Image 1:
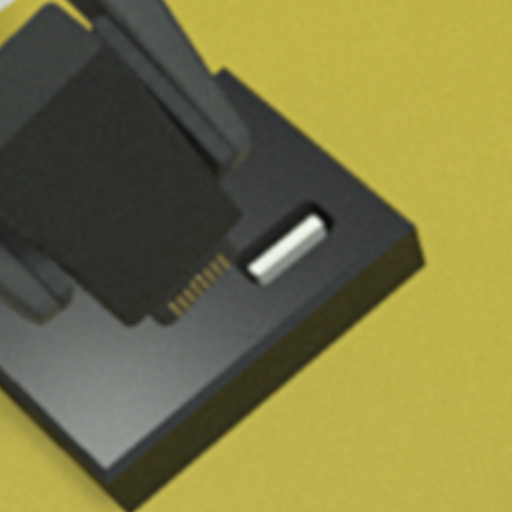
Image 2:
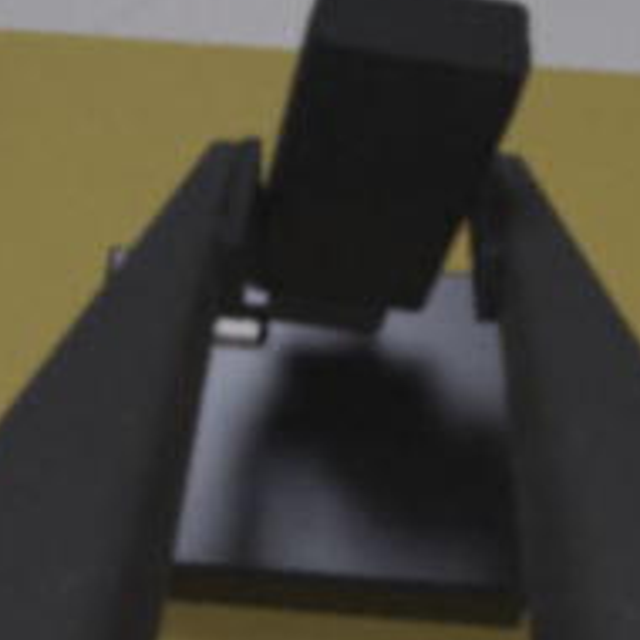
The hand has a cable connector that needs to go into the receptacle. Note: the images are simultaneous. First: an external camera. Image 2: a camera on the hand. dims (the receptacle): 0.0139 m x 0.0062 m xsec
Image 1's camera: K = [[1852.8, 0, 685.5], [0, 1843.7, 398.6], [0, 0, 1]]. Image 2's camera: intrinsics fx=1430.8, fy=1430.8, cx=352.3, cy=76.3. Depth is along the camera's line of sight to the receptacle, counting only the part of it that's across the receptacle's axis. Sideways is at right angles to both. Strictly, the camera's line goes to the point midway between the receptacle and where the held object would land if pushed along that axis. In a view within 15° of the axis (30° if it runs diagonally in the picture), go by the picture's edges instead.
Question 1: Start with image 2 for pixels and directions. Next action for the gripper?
Tilt the cable connector's rear end 10 degrees left, pivoting on its tip. Shift the cable connector 13.1 mm left and 2.5 mm away from the camera. Then push it straight in.
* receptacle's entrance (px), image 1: (284, 242)
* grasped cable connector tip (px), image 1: (190, 279)
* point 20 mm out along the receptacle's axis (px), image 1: (249, 151)
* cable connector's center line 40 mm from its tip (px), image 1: (52, 131)
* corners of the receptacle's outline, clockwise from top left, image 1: (227, 261), (309, 196), (340, 222), (259, 289)
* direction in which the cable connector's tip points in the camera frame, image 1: [0.11, 0.32, 0.94]
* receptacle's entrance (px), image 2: (210, 322)
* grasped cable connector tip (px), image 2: (324, 307)
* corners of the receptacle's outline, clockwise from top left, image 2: (156, 295), (272, 303), (266, 351), (147, 342)
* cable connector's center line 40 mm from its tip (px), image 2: (402, 90)
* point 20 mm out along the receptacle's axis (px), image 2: (199, 234)
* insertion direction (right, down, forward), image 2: [-0.02, 0.61, 0.79]
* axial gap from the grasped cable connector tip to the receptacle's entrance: 6.4 mm
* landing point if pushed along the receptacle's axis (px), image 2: (324, 333)
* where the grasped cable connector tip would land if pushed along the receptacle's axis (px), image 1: (203, 305)

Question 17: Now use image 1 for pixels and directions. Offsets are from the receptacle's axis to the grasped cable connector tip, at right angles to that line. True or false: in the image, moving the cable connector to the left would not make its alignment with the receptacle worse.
False

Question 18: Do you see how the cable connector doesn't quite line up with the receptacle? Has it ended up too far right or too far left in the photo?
It's ended up too far left.
